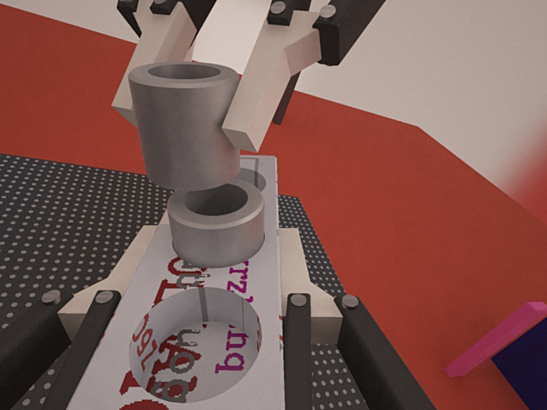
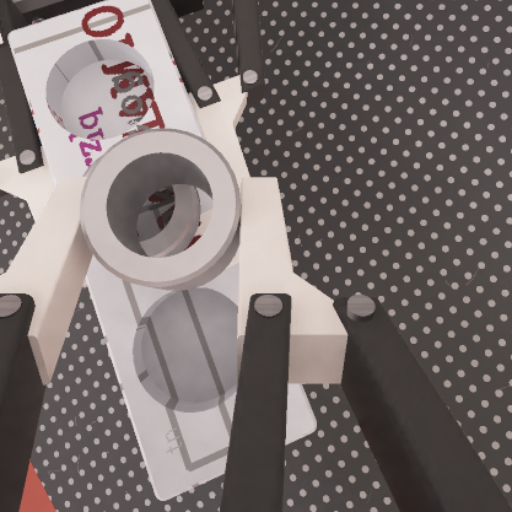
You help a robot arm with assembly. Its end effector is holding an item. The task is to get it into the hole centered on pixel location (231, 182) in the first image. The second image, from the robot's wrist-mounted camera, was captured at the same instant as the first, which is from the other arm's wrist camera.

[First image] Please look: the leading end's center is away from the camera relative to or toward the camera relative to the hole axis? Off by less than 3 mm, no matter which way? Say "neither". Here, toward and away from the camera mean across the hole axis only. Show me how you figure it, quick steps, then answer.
Leading end at (194,167), hole at (231,182)
Gap along the axis ≈ 21.8 mm
Pushed straight in, it lands at (200,218)
Its miss has a component of 33.6 px toward the camera
Scale that way ≈ 1.22 px/mm
Offset = 33.6 / 1.22 = 27.5 mm
So: toward

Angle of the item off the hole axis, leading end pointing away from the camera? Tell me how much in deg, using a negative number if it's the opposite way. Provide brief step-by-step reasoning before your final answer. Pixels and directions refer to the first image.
If it were straight, the item would be seen about 64° from end-on
It's seen about 63° from end-on
Its rear end leans 64 - 63 = 1° toward the camera, so its leading end points away from the camera
So: +1

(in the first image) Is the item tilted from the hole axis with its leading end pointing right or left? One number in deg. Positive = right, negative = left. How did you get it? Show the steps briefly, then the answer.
Leading end at (194,167)
30 mm back along its center line: (185,77)
If it were straight, that would be at (184,76)
The difference has a component of 1.8 px right
At about 3.44 px/mm, that's 1.8 / 3.44 = 0.5 mm
Its rear end leans asin(0.5 / 30) = 1° that way, so its leading end points left
So: -1

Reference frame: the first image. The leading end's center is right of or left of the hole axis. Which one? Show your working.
Leading end at (194,167), hole at (231,182)
Gap along the axis ≈ 21.8 mm
Pushed straight in, it lands at (200,218)
Its miss has a component of 33.4 px left
Scale that way ≈ 2.39 px/mm
Offset = 33.4 / 2.39 = 14.0 mm
So: left
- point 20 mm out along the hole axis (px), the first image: (229,141)
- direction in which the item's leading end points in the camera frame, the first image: [-0.05, 0.83, 0.55]
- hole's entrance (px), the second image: (192,347)
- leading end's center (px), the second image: (179,225)
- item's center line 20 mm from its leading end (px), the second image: (168,212)
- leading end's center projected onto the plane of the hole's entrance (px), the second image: (186,234)

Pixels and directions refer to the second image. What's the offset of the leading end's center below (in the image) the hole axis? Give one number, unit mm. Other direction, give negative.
-30.7
